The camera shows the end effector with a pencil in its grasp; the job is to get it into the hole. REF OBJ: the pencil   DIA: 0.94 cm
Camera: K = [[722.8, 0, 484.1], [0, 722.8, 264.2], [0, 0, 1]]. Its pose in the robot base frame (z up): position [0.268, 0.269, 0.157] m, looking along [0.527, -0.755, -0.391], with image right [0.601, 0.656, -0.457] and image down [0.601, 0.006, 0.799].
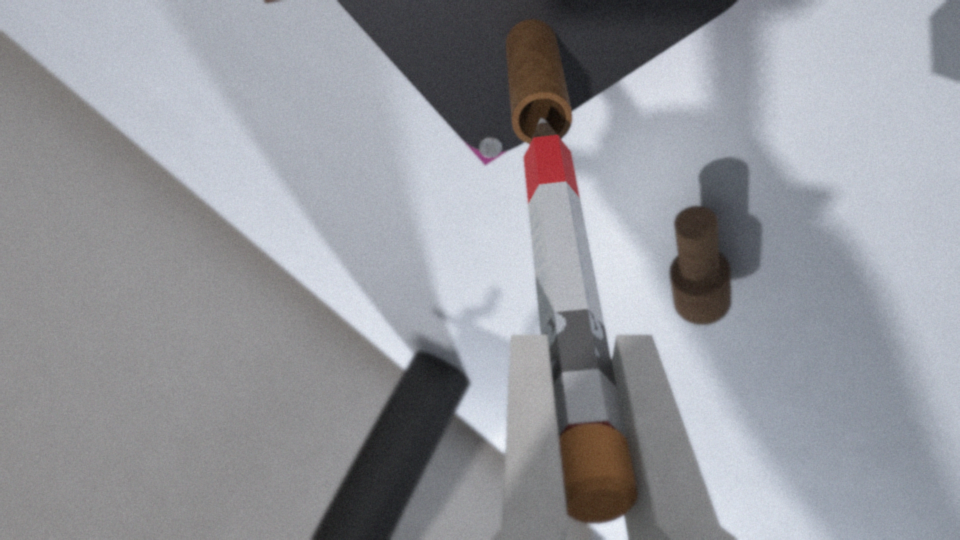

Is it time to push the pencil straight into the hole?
Yes. It's lined up and straight, so push it straight in.

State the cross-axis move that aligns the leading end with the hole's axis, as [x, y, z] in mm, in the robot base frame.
[0.0, 0.0, 0.0]

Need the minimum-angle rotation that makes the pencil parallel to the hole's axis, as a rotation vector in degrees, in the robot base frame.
[0, 0, 0]
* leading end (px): (542, 120)
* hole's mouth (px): (542, 119)
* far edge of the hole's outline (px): (545, 140)
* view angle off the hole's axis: 30 degrees
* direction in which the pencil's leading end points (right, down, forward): [-0.01, -0.65, 0.76]

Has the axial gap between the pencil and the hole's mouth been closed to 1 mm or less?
yes
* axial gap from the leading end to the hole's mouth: 0.000 m
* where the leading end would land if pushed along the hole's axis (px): (542, 119)
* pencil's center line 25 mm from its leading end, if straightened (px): (551, 187)
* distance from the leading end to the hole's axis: 0.000 m
